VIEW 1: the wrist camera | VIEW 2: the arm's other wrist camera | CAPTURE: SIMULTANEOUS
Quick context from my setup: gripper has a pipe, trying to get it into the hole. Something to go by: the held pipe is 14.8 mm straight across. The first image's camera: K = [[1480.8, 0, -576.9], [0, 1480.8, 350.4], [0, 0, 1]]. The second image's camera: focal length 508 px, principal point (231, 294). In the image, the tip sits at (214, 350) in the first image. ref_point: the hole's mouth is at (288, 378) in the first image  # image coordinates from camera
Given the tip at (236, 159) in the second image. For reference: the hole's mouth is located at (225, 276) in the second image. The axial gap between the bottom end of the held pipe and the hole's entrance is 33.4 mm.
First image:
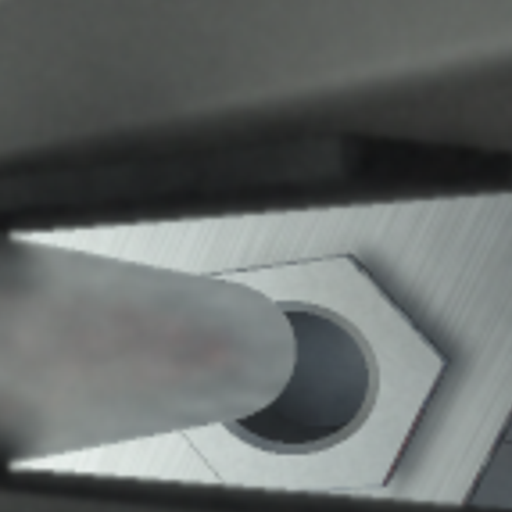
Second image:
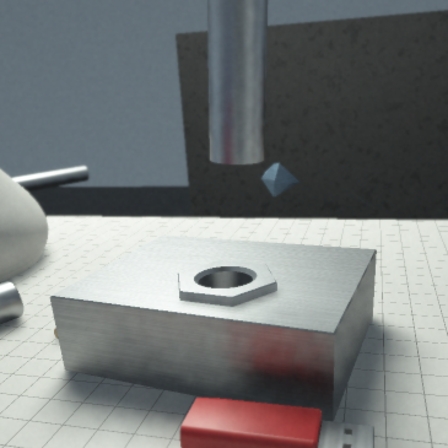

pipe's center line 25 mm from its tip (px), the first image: (161, 350)

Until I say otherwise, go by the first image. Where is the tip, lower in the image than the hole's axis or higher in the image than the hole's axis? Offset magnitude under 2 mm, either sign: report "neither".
higher
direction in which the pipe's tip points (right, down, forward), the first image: [0.61, 0.00, 0.79]
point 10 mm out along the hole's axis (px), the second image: (223, 244)
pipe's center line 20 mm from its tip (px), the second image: (237, 80)
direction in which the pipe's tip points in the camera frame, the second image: [0.00, 0.91, 0.41]
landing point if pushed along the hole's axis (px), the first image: (276, 335)
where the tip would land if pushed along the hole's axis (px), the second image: (242, 274)

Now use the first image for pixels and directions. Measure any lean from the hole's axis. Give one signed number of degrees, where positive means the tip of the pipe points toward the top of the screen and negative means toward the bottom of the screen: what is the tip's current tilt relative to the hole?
-3

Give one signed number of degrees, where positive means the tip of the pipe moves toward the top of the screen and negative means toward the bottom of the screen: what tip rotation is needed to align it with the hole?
3

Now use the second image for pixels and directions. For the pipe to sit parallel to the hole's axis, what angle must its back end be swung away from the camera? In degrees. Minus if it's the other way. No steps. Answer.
2
